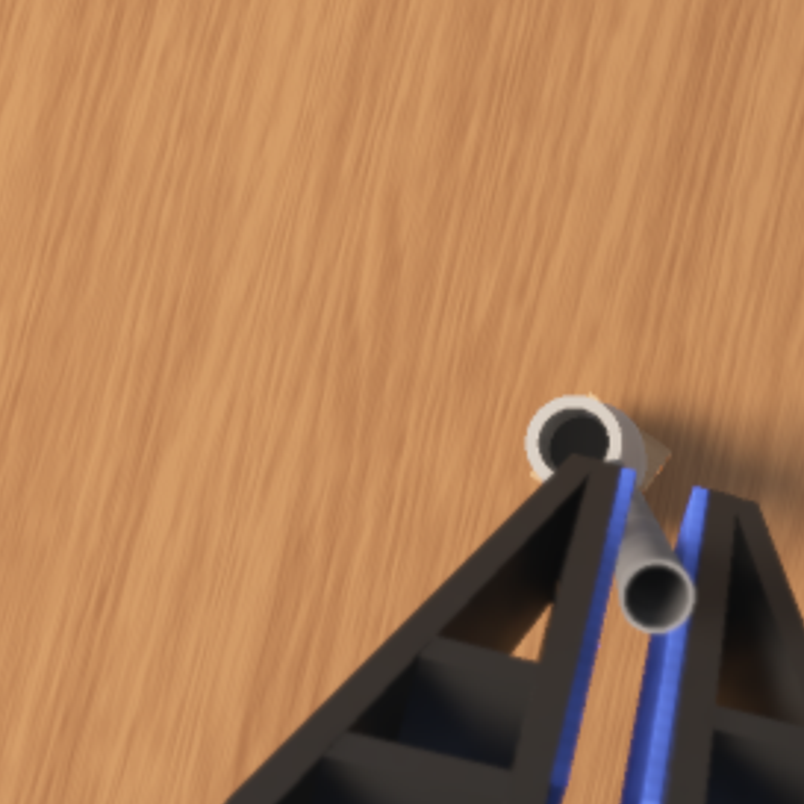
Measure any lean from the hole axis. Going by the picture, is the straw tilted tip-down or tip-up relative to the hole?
tip-up
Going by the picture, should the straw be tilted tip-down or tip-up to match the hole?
tip-down
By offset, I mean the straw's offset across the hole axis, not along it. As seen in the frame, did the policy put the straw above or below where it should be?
Below
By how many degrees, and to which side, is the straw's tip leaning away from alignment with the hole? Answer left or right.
2 degrees, left
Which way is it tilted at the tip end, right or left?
left
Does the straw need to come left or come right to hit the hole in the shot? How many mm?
Left, 6 mm
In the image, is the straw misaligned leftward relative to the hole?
No
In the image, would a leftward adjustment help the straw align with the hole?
Yes
